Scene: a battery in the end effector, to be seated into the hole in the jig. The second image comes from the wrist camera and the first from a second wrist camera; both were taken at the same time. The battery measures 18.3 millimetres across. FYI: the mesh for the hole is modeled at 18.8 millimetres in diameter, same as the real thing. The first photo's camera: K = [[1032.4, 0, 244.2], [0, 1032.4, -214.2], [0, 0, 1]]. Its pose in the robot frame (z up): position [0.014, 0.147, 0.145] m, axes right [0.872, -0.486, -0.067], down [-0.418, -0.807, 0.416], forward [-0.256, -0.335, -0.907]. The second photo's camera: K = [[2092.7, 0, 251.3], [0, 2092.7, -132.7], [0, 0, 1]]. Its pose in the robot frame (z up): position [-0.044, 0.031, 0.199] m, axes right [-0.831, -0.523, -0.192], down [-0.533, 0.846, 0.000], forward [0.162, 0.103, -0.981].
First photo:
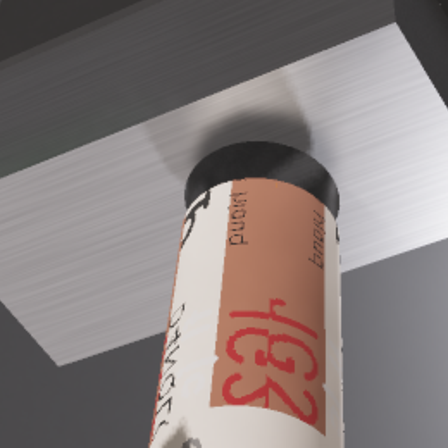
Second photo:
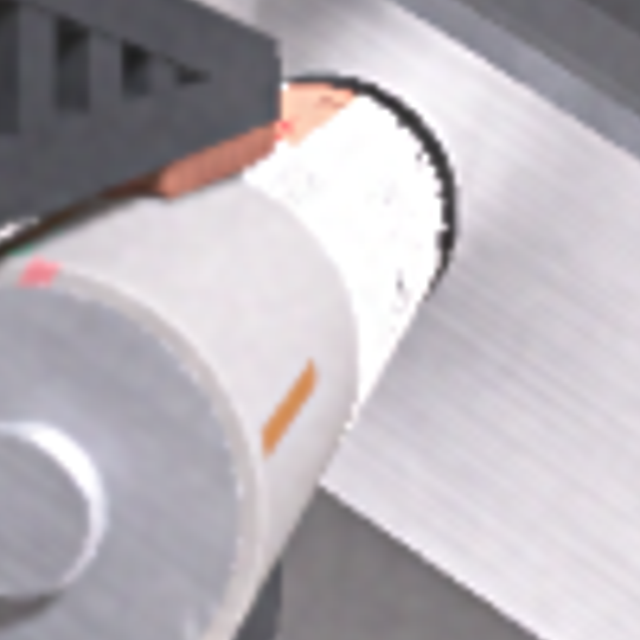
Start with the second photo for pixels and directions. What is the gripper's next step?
It's lined up and straight, so slide it straight in.
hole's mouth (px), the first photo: (261, 200)
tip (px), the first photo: (260, 234)
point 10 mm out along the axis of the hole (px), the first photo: (257, 270)
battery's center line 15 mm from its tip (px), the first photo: (252, 352)
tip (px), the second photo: (309, 219)
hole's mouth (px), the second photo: (325, 207)
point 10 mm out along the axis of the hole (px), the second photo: (301, 231)
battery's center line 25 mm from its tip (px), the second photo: (236, 292)
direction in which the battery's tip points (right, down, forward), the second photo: [0.19, 0.00, 0.98]
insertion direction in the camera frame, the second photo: [0.19, 0.00, 0.98]
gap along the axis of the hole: 5.2 mm
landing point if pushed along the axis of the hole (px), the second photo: (321, 207)
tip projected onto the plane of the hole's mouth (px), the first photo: (262, 199)
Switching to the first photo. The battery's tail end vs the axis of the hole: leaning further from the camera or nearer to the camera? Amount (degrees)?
0 degrees
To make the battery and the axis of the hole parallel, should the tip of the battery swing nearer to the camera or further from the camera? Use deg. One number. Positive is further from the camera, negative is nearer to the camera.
0
